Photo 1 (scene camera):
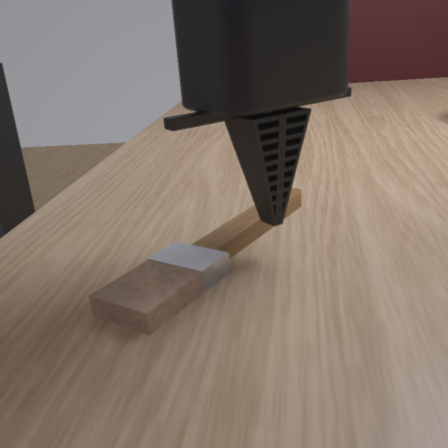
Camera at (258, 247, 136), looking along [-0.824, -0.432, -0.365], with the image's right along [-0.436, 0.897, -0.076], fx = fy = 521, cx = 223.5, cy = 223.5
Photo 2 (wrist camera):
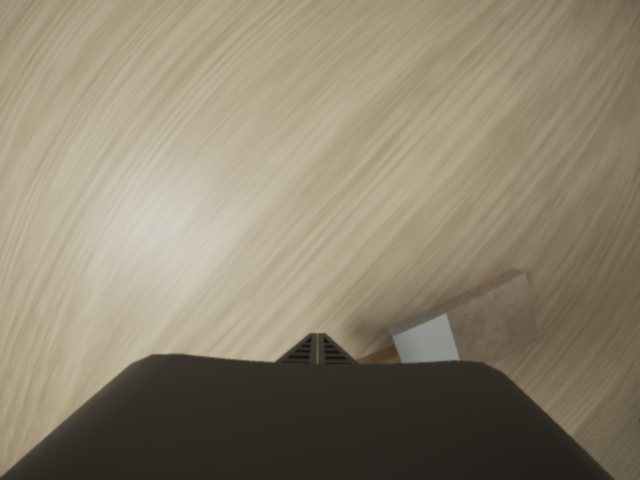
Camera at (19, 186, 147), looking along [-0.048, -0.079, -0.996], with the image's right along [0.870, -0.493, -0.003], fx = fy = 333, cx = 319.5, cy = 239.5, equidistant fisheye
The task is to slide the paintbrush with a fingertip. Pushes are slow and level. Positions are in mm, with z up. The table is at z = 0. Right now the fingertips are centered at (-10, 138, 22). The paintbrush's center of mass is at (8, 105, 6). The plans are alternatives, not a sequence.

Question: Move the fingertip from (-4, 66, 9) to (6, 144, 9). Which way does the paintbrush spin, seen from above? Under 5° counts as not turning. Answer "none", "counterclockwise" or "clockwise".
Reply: clockwise

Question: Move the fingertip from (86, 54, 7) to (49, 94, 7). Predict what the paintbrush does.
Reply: It slides, and turns counterclockwise by about 10° (seen from above).

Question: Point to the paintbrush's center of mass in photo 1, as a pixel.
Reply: (210, 251)

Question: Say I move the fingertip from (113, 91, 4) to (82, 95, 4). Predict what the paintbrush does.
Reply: It slides along with almost no turn.

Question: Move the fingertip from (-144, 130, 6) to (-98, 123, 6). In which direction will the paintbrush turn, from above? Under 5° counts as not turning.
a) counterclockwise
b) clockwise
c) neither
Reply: c

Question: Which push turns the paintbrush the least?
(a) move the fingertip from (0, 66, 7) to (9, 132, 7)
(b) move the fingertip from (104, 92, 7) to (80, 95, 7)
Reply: (b)

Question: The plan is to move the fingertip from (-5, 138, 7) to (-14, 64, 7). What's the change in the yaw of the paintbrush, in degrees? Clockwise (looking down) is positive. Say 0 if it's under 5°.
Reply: -38

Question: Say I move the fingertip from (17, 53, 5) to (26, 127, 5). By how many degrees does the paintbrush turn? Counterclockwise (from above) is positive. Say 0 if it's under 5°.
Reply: 27

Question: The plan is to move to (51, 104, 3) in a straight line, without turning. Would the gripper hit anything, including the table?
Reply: Yes
